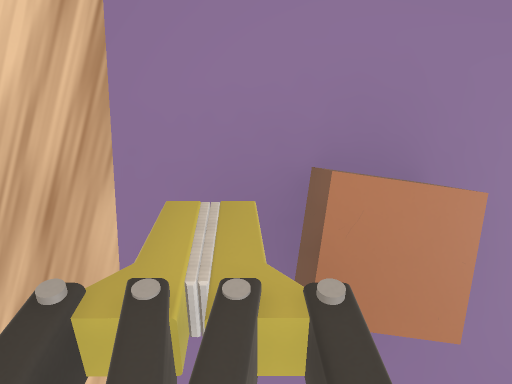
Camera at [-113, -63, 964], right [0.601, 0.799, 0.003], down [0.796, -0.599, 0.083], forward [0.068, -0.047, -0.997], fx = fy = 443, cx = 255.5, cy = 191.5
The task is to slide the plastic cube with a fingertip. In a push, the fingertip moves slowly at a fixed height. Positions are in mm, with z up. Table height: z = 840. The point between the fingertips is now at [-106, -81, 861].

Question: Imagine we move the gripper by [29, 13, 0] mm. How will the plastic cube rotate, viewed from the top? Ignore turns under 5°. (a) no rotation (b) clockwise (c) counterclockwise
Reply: c

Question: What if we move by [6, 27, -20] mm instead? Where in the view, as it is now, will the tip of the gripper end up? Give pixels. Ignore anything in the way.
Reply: [309, 174]

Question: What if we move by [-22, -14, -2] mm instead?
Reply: [108, 186]

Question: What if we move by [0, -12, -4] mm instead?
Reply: [173, 252]

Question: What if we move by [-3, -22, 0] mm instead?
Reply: [132, 271]
